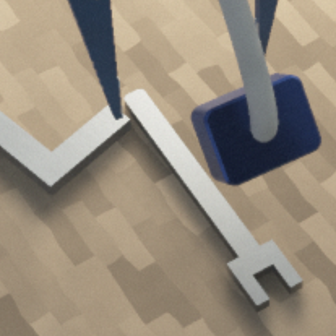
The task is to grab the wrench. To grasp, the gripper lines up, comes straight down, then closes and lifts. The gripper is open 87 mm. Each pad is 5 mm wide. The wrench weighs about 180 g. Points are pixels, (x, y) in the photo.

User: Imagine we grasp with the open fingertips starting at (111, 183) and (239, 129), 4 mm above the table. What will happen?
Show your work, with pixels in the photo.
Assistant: Way in: clear.
The fingers overlap it by 5 mm from their tips.
Width at the pads: 14 mm
Once gripped, the pads press on it about 5° from head-on.
Weight: about 180 g
Center of mass: (209, 201), 39 mm horizontally from the middle of where it's gripped
The pads can hold that.
Answer: It's held firmly, and lifts cleanly.
